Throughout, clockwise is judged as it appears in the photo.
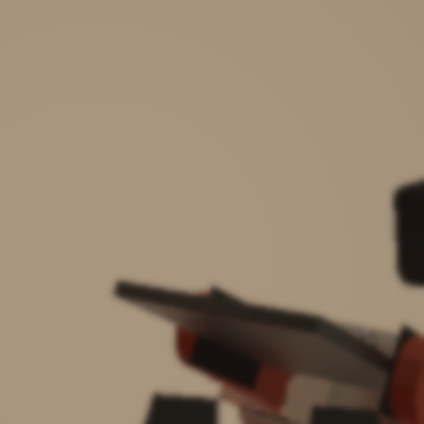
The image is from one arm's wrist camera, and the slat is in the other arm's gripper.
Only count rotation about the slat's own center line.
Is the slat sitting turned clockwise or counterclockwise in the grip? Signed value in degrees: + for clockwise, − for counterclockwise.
-2
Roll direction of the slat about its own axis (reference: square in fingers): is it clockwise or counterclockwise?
counterclockwise
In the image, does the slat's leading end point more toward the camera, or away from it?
toward
